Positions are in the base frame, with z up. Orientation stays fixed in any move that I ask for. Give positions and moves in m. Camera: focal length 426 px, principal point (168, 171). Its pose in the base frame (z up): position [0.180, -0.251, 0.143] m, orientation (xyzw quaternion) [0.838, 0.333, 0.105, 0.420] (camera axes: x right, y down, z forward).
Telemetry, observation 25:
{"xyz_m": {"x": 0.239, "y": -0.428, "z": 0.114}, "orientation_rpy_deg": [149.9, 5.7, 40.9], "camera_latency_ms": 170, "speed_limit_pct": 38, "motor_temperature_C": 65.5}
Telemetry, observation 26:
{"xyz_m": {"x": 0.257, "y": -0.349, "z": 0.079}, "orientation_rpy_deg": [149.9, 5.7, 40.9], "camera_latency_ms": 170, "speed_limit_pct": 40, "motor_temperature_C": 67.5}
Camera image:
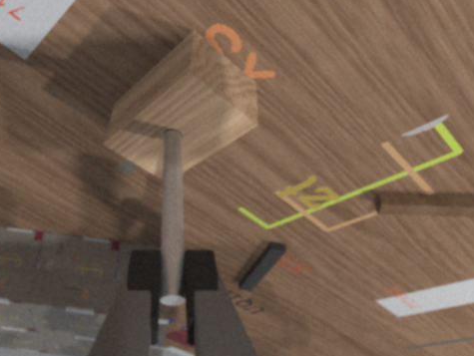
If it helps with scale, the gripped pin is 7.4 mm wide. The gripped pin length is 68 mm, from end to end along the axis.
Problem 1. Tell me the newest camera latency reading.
170 ms

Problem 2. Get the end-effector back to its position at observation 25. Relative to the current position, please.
{"x": -0.018, "y": -0.079, "z": 0.035}
